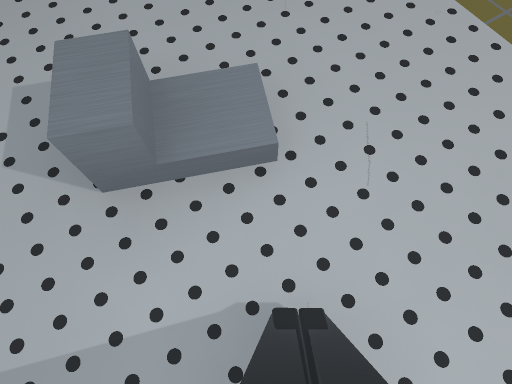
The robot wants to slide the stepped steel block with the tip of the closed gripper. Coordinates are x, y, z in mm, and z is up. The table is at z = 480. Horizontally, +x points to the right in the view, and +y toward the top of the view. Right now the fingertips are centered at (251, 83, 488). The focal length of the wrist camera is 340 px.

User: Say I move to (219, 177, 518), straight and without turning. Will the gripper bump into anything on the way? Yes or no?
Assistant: No
